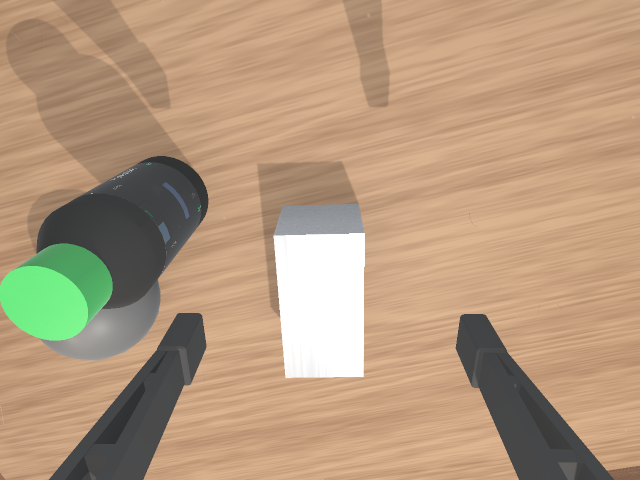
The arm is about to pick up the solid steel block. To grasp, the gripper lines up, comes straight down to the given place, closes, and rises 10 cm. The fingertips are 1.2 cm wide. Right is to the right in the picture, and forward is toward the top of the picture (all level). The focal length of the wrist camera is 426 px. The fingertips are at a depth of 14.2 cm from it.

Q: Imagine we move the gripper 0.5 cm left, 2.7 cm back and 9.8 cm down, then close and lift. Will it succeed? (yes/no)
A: yes

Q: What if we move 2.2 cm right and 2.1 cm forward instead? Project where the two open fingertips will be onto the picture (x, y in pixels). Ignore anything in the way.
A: [267, 276] and [537, 276]

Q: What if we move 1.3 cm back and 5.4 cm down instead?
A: [239, 283] and [421, 284]
